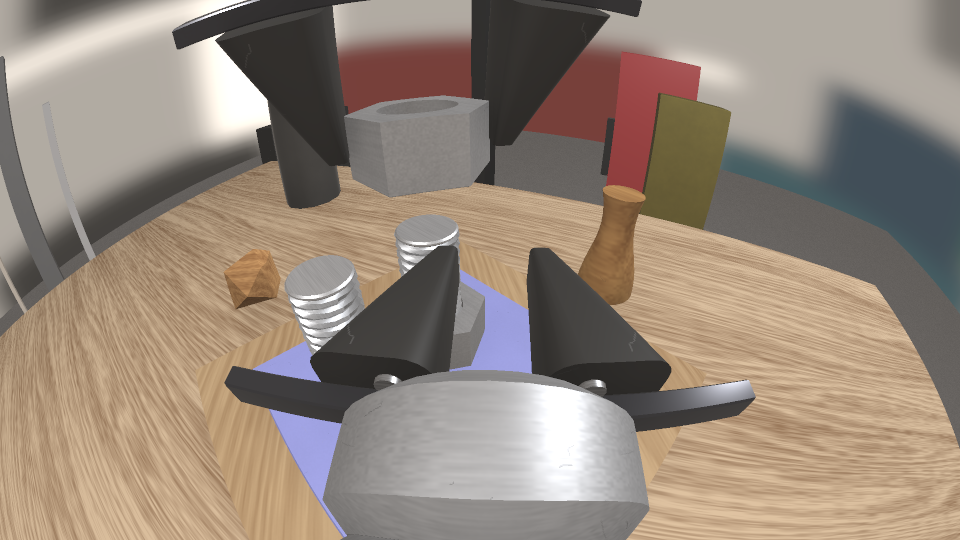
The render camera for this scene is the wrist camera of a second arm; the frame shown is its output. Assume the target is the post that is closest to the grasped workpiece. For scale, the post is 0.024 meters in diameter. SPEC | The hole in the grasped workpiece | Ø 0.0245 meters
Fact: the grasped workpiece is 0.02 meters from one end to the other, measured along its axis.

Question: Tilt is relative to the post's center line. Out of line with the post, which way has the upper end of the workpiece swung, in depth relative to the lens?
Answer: Toward the lens
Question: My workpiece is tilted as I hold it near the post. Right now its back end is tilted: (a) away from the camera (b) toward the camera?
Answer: b
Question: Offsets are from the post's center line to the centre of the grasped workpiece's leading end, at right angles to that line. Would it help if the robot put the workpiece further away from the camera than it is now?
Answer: Yes
